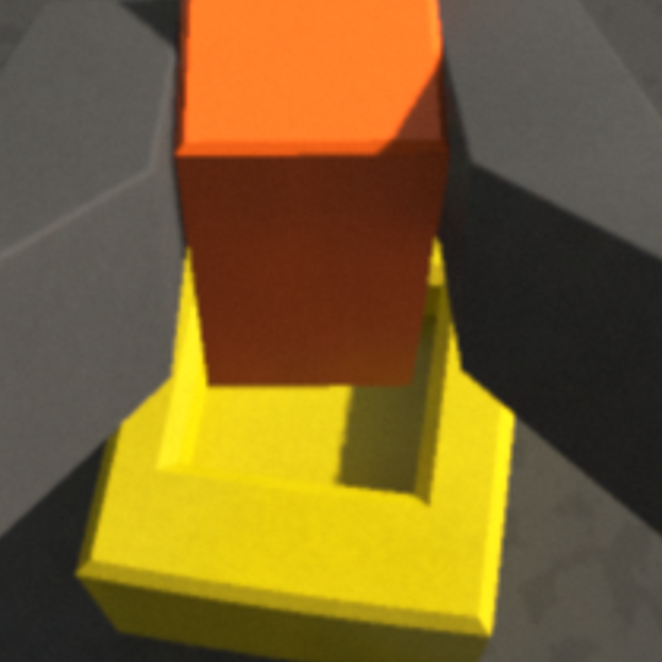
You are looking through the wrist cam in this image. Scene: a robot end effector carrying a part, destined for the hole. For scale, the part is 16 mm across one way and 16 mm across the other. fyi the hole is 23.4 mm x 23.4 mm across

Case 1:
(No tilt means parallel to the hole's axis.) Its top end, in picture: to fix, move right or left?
left
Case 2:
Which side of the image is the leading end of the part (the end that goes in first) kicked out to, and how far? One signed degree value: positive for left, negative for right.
2°
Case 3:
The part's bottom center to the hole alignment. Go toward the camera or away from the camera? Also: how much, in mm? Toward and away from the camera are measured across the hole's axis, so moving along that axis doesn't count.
5.5 mm away
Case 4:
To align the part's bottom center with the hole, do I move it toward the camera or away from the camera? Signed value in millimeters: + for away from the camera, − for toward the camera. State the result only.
5.5
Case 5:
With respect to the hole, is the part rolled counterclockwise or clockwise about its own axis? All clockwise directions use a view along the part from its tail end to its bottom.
Counterclockwise
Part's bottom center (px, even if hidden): (306, 301)
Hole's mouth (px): (312, 366)
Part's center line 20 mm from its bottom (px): (308, 168)
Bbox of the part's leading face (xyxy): [214, 222, 402, 384]
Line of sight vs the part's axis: 27 degrees
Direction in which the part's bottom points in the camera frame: [-0.03, 0.64, 0.77]
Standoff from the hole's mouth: 26.2 mm
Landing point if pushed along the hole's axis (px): (315, 416)
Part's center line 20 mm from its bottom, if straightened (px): (297, 174)
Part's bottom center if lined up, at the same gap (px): (304, 243)
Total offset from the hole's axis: 5.5 mm
